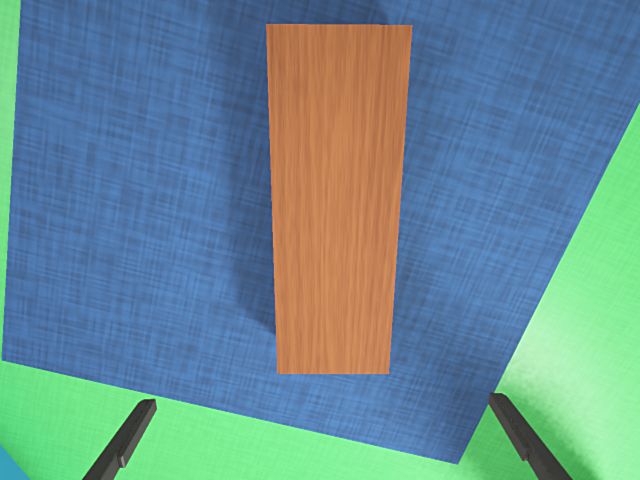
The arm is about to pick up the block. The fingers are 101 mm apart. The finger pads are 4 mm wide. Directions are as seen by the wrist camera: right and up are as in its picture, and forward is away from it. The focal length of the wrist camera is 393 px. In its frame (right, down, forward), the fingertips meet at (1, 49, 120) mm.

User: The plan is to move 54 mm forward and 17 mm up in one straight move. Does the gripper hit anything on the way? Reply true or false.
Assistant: false
